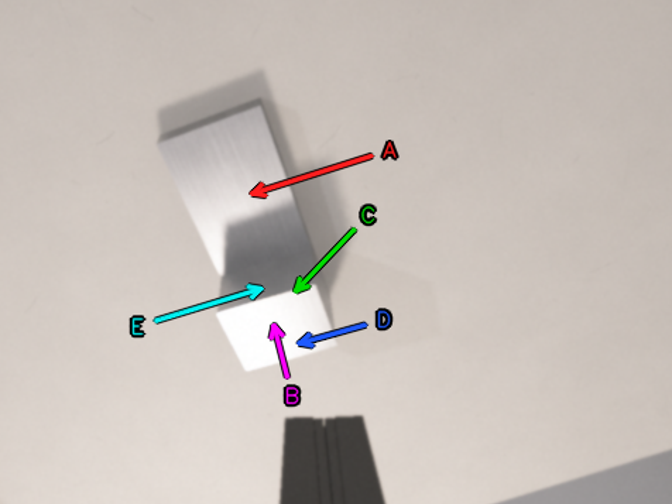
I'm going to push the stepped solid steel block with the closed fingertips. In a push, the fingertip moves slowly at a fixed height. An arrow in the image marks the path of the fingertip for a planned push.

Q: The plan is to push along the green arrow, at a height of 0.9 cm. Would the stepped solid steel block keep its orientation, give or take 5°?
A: No
